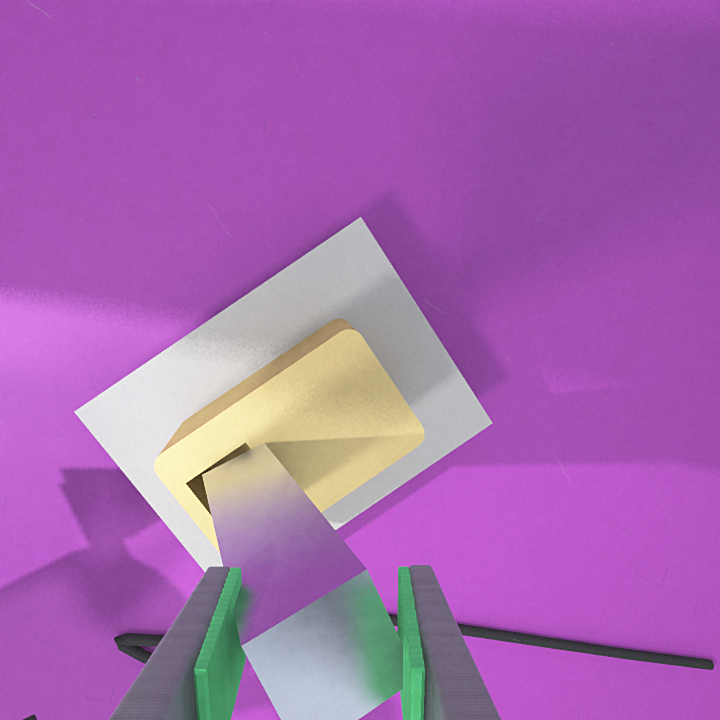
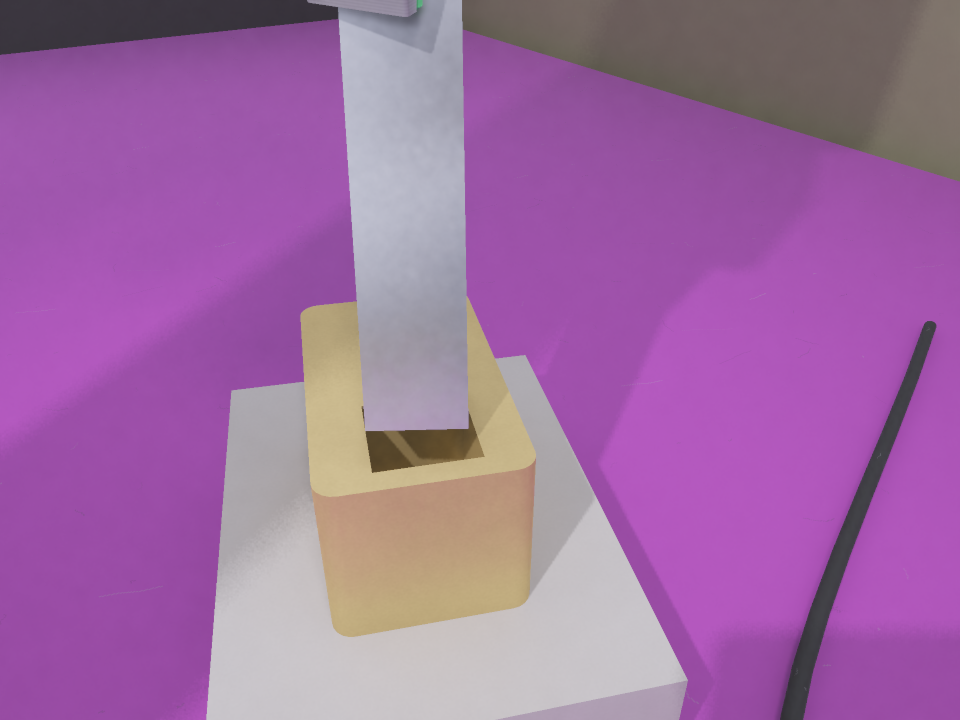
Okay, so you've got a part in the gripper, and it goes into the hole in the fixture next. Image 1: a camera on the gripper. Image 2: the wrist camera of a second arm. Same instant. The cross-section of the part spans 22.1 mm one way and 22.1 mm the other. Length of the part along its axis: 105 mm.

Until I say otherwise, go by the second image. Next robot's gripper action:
Swing the part's tail end 12.9° nearer to the camera, pivoting on its tip. Twist it 10.3° anticlockwise, as seen from its tail end. Move the part 4 mm nearer to the camera. Then slide it straight in.

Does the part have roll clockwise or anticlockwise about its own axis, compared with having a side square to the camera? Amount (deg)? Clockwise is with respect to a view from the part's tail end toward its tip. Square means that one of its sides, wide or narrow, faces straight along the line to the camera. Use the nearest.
Clockwise, 2.9°

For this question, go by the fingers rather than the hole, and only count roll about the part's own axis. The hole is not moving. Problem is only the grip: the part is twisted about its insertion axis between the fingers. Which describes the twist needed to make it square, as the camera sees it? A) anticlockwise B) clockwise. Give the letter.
B

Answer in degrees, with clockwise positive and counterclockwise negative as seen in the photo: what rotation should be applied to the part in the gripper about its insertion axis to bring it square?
+24.4°

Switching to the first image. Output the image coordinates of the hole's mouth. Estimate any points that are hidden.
(237, 490)

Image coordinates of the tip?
(248, 487)

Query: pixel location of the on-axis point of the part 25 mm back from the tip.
(259, 510)

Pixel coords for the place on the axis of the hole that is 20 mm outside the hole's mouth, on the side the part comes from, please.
(230, 515)

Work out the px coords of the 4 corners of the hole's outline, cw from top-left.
(185, 483), (245, 442), (287, 497), (228, 538)

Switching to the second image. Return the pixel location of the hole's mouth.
(420, 430)

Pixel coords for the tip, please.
(418, 409)

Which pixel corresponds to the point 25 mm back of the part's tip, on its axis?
(414, 303)

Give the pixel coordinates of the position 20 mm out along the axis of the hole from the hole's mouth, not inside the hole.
(416, 355)

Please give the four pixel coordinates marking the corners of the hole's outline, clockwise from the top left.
(361, 406), (462, 393), (484, 456), (371, 472)

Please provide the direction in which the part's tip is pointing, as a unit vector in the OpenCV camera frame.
[0.01, 0.94, 0.34]

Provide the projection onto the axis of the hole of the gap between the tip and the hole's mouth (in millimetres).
3 mm

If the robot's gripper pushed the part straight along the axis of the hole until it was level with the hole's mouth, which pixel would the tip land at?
(419, 418)

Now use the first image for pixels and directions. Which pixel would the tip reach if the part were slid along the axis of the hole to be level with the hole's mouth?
(248, 484)

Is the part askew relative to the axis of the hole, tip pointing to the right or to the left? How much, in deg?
Left, 10.3°

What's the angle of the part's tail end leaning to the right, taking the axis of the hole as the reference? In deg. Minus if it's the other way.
10.3
